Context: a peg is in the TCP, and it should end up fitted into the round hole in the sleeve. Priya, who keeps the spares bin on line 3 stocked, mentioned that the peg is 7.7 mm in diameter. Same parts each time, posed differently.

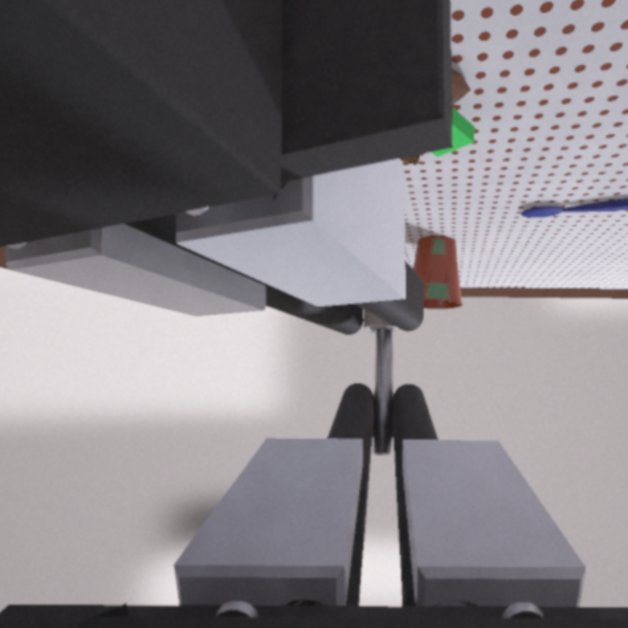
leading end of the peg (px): (384, 329)
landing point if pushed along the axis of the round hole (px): (384, 328)

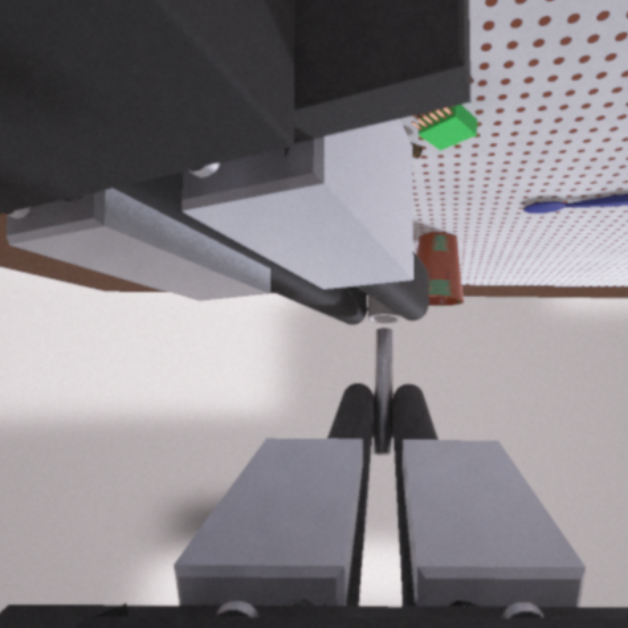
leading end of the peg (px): (384, 329)
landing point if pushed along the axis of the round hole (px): (384, 319)

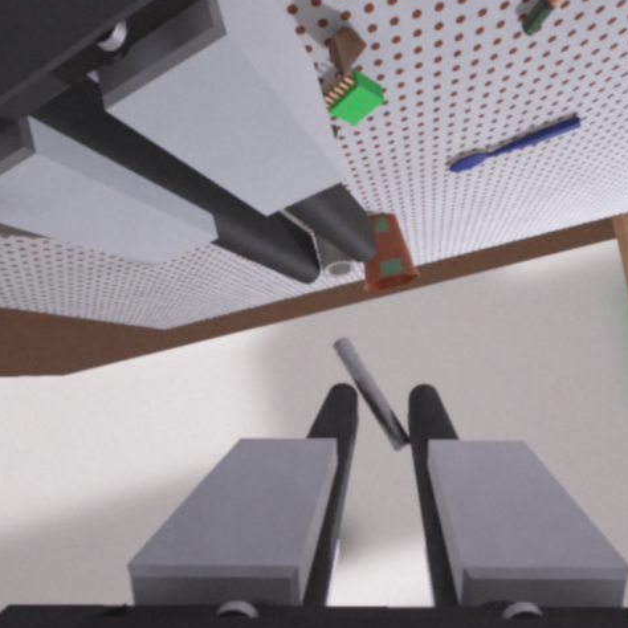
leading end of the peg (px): (339, 341)
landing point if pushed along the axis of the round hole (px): (322, 274)

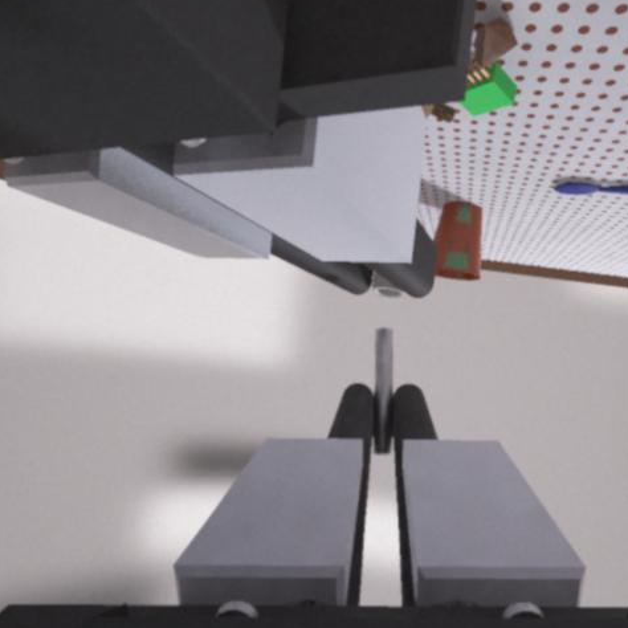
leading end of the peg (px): (384, 329)
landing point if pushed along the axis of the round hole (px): (389, 294)

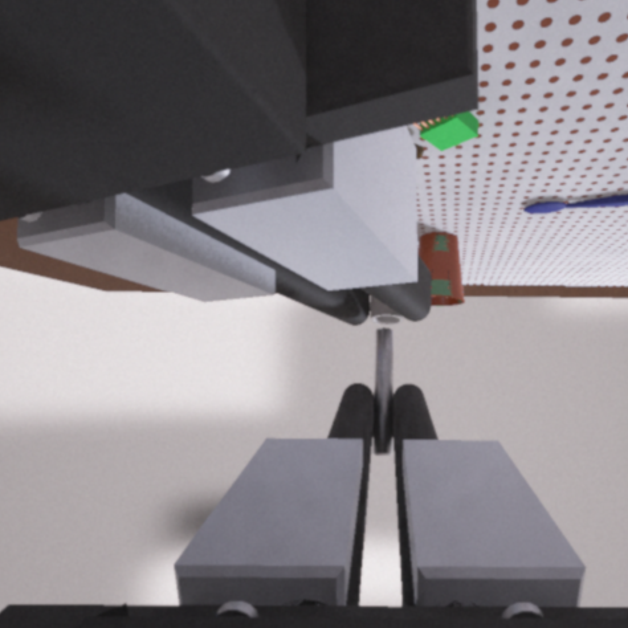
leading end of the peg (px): (384, 329)
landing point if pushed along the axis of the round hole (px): (384, 319)

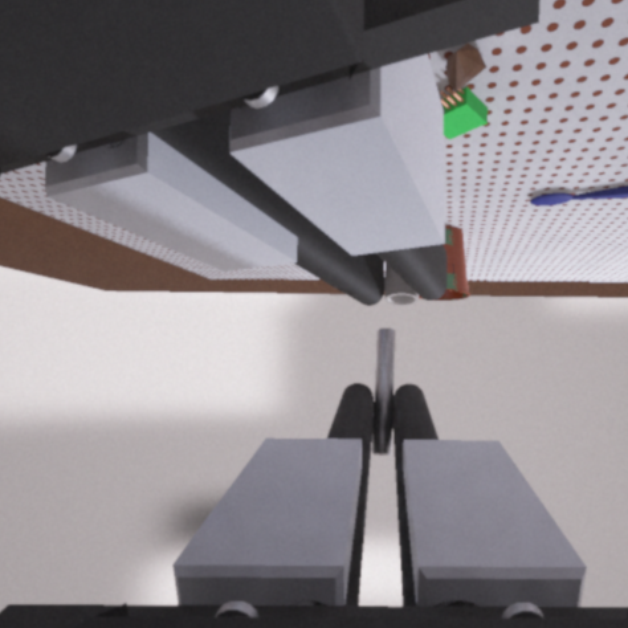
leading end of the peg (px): (386, 329)
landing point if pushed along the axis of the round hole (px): (386, 301)

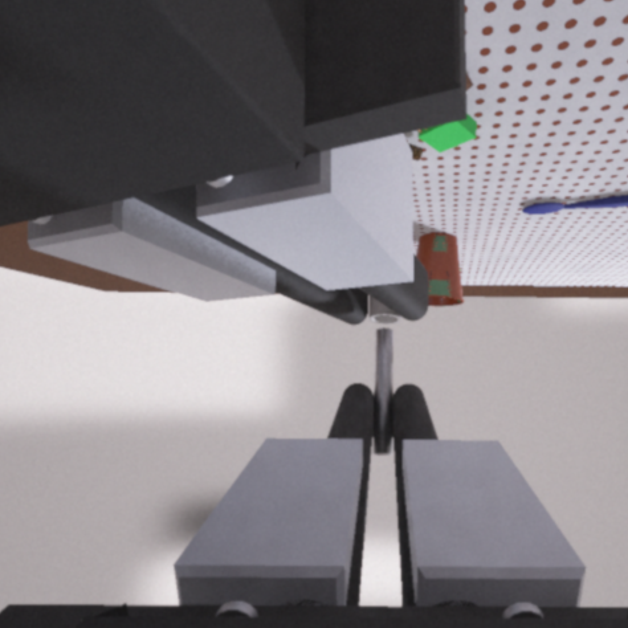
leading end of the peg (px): (384, 329)
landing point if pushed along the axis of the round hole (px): (384, 316)

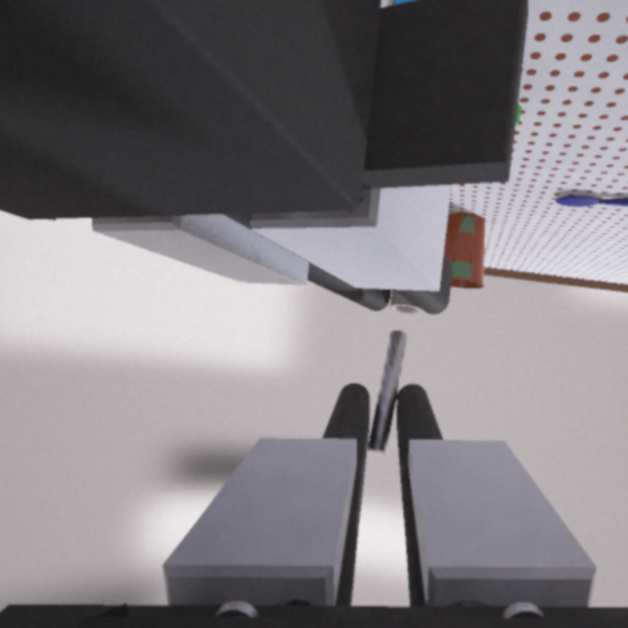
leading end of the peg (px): (399, 333)
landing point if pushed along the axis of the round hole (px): (402, 306)
